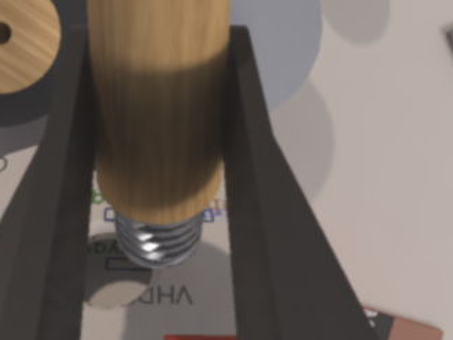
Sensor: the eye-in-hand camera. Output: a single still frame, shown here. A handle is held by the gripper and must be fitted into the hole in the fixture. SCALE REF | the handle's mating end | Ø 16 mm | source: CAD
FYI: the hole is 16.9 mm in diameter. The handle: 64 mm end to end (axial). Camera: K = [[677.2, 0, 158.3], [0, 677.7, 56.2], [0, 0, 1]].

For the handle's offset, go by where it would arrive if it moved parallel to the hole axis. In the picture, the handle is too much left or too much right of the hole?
Too much right

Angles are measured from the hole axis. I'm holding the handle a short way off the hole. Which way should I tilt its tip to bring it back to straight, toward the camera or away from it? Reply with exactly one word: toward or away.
toward

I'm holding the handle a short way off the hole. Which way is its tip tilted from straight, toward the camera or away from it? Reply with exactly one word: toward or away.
away

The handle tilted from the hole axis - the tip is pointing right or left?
Right

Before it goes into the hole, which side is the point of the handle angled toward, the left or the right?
It's angled toward the right.

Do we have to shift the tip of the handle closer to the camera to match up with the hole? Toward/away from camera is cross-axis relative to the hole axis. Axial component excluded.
No

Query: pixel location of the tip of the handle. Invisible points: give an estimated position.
(158, 232)

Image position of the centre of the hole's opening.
(109, 261)

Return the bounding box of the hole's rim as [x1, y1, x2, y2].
[64, 226, 152, 301]

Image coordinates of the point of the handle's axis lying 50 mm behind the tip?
(158, 7)

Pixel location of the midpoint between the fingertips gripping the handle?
(158, 55)

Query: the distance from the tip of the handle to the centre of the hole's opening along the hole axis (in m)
0.0107 m

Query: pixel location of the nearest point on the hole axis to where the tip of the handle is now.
(108, 225)

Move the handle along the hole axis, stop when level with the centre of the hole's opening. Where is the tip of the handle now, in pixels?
(157, 268)
